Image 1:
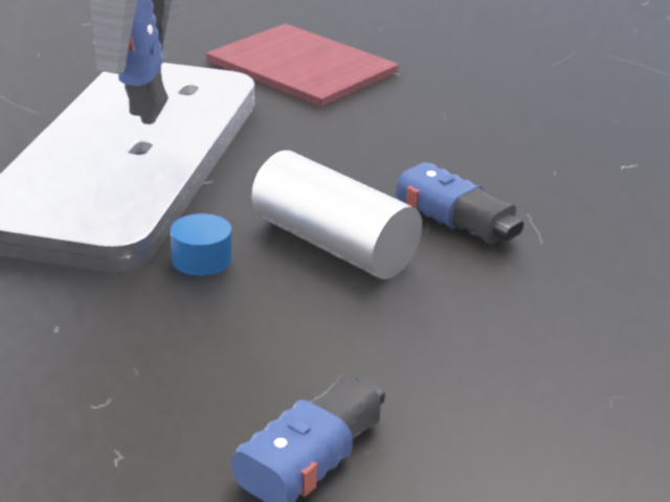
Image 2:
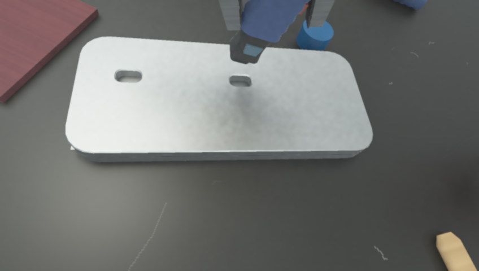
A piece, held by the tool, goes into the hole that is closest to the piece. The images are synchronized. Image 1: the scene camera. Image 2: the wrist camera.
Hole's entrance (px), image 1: x=140, y=147
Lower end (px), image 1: x=151, y=116
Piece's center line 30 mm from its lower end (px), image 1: x=135, y=44
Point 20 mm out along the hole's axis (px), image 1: x=137, y=94
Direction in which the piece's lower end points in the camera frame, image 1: [0.06, 0.71, 0.70]
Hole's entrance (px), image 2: x=240, y=80
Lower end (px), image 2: x=239, y=58
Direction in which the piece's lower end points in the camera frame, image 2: [-0.41, 0.39, 0.82]
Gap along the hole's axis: 11.2 mm
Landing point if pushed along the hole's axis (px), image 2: x=235, y=74
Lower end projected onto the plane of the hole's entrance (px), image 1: x=153, y=145

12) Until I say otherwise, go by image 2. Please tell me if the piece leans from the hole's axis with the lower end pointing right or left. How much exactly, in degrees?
Left, 13.7°

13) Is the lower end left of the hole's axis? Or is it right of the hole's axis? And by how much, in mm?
Left, 3.5 mm

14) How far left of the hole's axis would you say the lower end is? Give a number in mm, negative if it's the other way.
+3.5

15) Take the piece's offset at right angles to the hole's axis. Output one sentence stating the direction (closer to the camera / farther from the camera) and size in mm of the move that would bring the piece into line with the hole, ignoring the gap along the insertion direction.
Move it 2.7 mm closer to the camera.

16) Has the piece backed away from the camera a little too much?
Yes

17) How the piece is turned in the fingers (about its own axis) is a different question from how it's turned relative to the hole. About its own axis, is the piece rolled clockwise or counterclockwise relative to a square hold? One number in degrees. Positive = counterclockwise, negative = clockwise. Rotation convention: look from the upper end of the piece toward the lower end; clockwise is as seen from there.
+3.2
